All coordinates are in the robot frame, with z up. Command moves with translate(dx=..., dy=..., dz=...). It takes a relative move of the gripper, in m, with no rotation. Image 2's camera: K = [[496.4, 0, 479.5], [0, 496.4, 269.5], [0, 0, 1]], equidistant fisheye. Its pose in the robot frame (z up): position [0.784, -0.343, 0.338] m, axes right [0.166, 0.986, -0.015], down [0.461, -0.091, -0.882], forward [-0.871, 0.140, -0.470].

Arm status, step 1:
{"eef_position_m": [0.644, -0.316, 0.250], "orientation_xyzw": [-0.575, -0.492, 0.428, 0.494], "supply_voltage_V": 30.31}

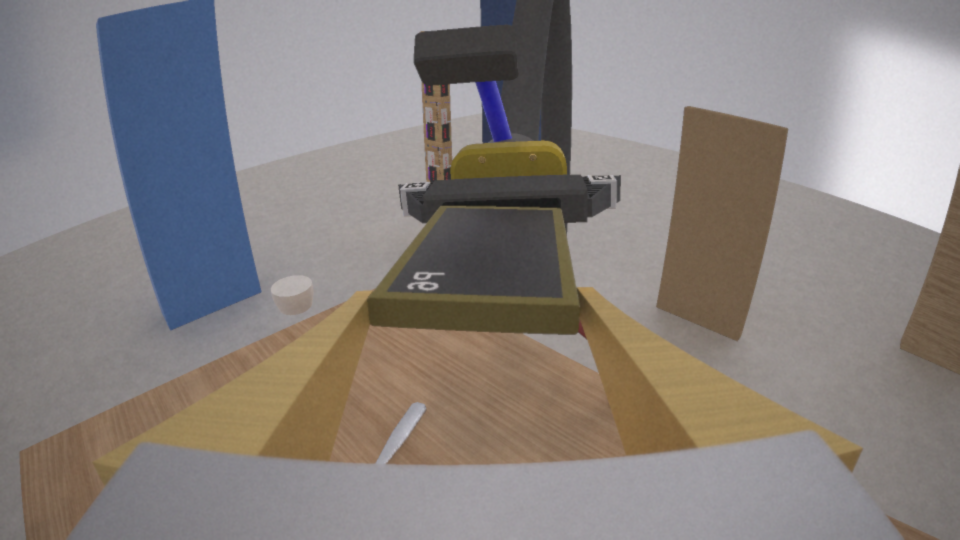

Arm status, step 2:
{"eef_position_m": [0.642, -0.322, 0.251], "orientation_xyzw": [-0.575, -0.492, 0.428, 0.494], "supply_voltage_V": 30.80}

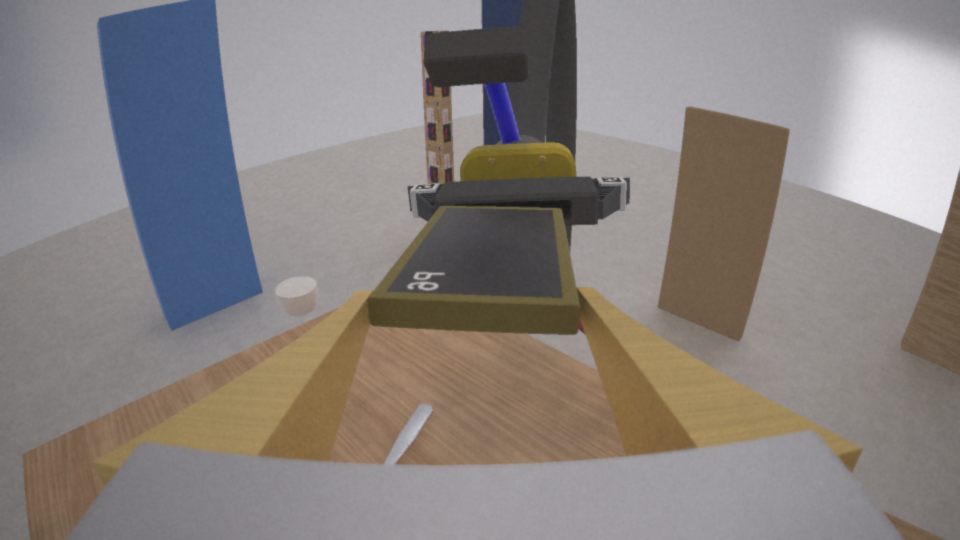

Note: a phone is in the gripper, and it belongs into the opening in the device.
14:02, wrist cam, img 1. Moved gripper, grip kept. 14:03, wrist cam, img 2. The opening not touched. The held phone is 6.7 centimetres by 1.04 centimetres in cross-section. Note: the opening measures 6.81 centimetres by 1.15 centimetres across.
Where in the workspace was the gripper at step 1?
[0.644, -0.316, 0.250]

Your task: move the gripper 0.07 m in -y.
translate(dx=0.000, dy=-0.070, dz=0.000)

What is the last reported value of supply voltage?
30.80 V
